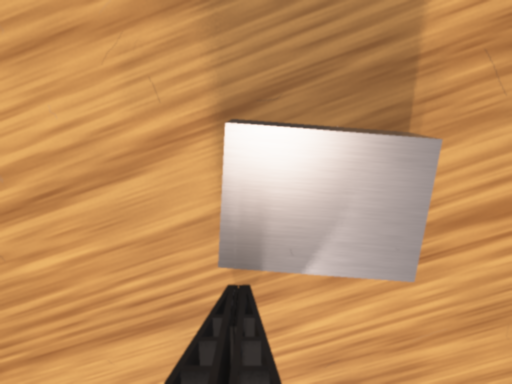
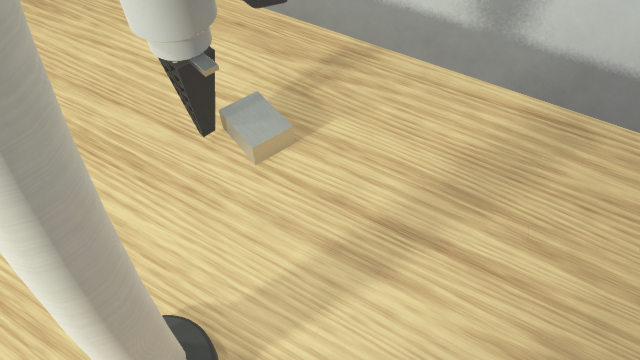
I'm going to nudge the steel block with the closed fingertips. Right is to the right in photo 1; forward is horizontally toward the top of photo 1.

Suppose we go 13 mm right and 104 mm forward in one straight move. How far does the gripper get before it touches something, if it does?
About 12 mm
